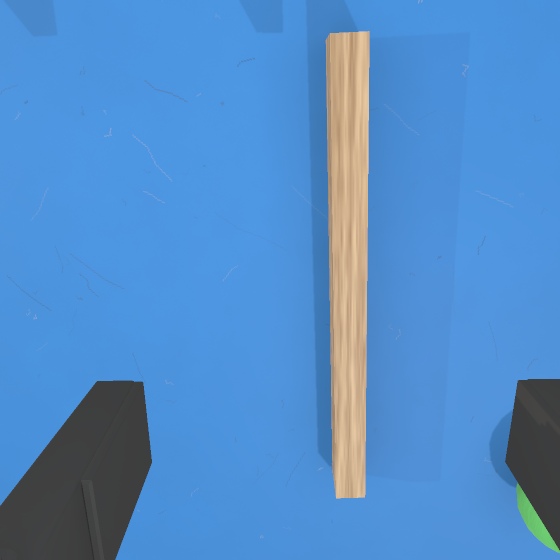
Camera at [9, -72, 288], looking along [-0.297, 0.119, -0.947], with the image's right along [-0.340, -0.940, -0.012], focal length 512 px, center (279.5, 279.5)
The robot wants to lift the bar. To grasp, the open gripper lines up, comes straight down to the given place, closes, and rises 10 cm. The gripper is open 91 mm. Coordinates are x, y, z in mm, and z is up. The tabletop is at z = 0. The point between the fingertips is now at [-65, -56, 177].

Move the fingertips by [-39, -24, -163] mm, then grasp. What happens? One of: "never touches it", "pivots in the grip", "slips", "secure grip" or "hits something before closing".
secure grip
